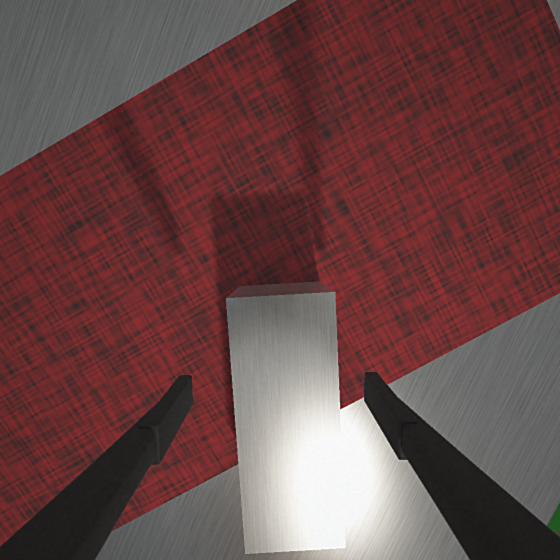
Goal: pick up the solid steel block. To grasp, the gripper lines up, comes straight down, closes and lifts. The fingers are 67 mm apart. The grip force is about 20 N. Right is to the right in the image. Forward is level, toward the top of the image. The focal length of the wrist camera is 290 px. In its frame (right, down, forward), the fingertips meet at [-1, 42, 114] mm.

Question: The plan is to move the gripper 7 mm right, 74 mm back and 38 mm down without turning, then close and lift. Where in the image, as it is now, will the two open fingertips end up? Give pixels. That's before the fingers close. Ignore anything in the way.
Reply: [229, 488] and [352, 486]

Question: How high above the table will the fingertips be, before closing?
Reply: 19 mm

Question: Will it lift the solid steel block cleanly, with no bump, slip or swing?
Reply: No

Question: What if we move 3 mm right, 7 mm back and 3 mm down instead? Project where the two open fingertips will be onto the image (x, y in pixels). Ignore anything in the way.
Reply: [202, 402] and [367, 399]
